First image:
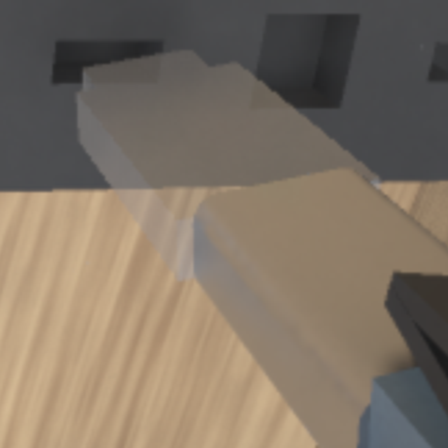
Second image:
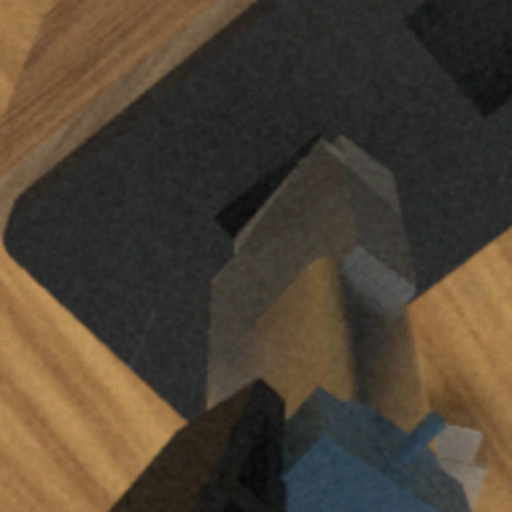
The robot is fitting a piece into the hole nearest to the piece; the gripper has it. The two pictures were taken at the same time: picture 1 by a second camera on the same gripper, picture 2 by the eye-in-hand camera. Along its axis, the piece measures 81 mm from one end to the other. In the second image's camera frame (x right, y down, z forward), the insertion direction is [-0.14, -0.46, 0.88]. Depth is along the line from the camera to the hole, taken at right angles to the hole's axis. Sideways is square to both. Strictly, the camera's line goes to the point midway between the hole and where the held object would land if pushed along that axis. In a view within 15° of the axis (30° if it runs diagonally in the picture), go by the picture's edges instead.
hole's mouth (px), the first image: [107, 62]
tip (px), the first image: [135, 77]
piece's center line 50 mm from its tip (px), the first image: [321, 273]
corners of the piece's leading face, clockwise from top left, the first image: [83, 68], [185, 49], [186, 87], [85, 106]
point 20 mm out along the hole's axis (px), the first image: [160, 119]
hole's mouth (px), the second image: [284, 195]
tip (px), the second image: [299, 202]
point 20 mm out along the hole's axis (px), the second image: [288, 257]
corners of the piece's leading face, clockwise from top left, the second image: [321, 138], [361, 169], [278, 263], [238, 234]
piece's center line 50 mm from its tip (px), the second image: [313, 389]
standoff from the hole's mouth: 0.0060 m
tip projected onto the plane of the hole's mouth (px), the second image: [298, 185]
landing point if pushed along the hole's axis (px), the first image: [120, 62]

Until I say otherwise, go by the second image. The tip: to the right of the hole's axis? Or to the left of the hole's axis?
right

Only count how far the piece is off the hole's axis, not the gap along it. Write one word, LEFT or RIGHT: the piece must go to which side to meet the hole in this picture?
LEFT

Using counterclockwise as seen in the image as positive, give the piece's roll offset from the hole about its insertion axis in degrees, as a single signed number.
10.7

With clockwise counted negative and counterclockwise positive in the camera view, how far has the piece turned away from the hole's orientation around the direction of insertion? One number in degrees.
+10.7°

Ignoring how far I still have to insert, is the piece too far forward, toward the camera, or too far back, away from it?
It's too far forward.

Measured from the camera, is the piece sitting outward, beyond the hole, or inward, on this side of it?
Inward
